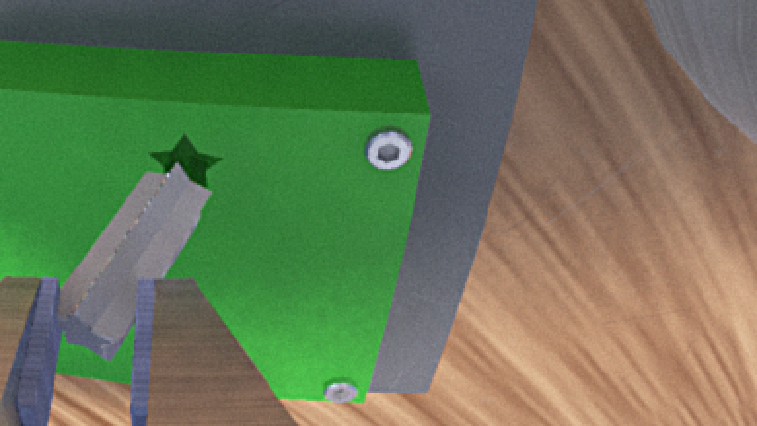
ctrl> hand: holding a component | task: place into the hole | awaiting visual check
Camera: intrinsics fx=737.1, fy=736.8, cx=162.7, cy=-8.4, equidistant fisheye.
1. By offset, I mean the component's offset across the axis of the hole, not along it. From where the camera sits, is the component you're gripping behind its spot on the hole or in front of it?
In front
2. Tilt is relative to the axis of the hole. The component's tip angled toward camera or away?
toward
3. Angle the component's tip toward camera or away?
away
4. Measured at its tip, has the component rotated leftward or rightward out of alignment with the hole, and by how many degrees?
Rightward, 15°
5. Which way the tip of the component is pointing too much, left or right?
It points too much to the right.
